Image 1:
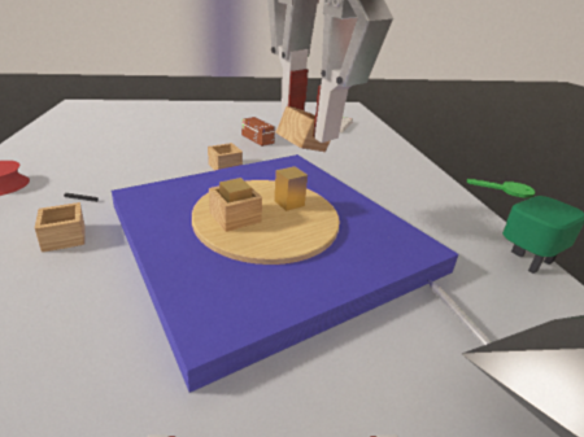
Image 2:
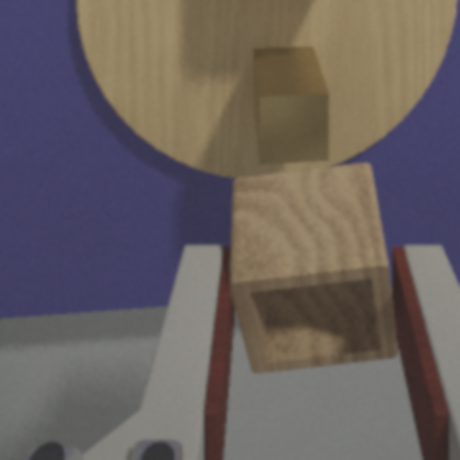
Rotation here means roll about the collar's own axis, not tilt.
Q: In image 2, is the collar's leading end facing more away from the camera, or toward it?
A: away

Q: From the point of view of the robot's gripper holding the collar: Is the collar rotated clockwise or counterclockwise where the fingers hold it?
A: counterclockwise
